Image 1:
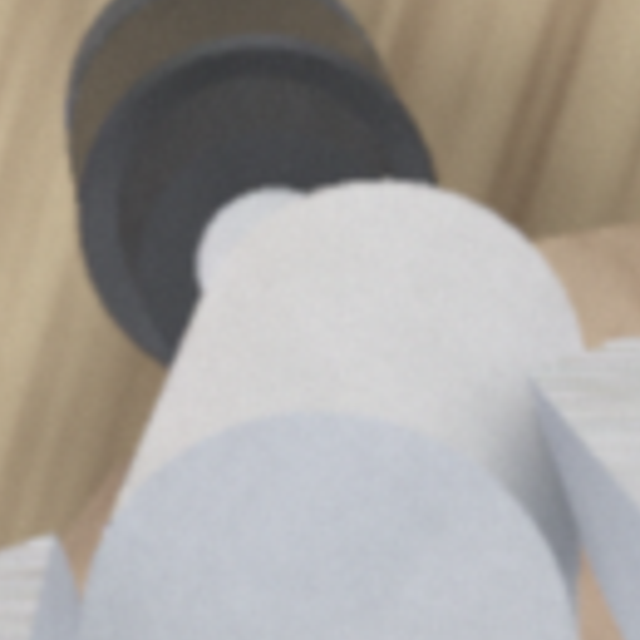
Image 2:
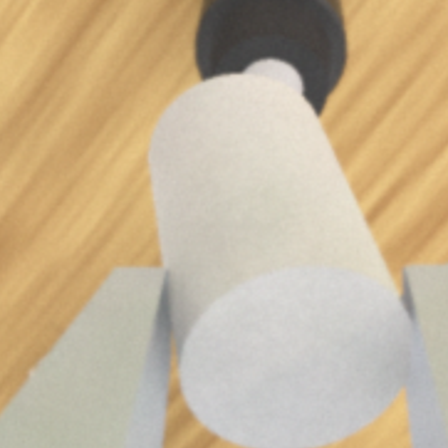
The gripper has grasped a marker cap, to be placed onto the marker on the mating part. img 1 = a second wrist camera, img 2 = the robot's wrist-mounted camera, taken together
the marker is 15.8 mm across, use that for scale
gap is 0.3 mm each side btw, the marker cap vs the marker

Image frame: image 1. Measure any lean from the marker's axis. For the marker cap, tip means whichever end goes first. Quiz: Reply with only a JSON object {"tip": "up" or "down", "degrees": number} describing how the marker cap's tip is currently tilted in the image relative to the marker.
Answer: {"tip": "up", "degrees": 2.3}
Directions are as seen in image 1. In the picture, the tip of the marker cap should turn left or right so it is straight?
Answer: left
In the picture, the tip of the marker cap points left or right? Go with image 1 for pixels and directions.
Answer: right
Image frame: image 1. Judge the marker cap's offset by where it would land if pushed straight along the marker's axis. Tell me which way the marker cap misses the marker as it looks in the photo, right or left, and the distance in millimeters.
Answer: Right, 4 millimeters
